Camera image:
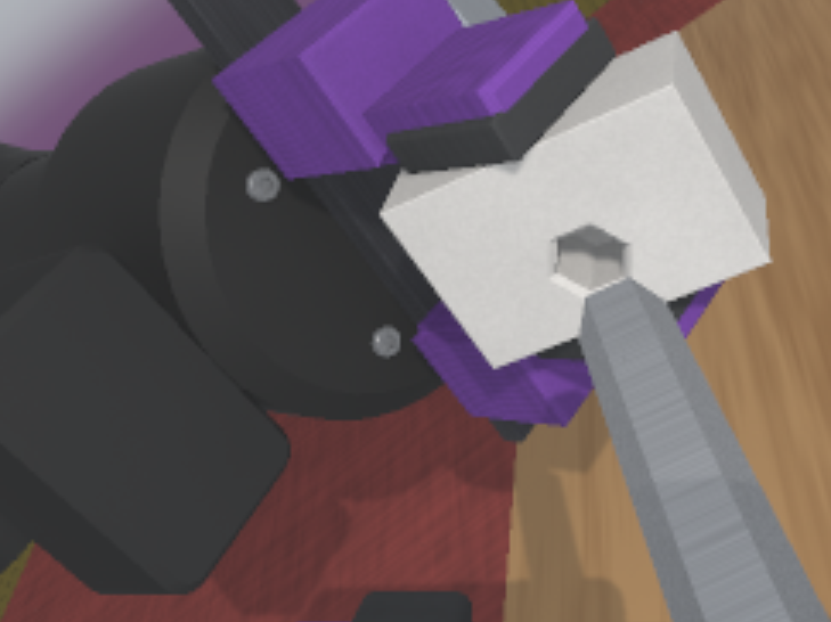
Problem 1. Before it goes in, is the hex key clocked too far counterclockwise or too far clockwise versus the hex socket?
clockwise

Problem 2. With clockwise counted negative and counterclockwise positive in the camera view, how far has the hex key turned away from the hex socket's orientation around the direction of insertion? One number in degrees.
-8°

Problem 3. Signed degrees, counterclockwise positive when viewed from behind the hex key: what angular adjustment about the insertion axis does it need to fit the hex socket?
+8

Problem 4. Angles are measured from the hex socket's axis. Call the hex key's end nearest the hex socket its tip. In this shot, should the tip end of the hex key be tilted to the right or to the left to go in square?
It should be tilted to the right.

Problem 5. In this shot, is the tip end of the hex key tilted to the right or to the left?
It's tilted to the left.

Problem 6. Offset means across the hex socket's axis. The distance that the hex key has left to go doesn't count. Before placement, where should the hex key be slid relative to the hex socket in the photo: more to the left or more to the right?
It should be slid more to the left.

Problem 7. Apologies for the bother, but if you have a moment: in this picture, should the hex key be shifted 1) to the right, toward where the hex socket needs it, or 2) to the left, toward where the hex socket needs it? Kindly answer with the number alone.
2

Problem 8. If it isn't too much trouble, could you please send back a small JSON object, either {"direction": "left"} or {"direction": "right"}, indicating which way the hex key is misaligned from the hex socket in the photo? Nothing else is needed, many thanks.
{"direction": "right"}

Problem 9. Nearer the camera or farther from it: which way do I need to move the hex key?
Farther from it.

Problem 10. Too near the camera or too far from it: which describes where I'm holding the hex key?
Too near the camera.

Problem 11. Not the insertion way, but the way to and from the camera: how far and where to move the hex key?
13.0 mm farther from the camera

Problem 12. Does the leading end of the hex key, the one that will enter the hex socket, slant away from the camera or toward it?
away

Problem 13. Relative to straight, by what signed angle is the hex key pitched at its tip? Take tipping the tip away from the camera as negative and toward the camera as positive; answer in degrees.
-11°
